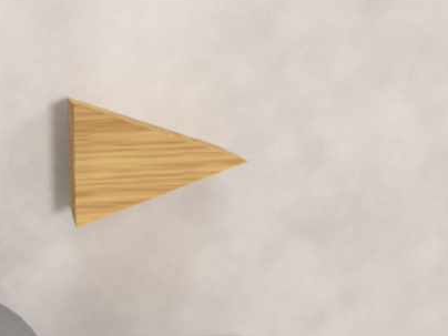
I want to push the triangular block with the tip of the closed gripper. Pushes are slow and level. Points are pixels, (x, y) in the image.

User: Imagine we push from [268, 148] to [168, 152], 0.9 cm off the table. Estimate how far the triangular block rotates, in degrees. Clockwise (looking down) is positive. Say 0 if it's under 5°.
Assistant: 0
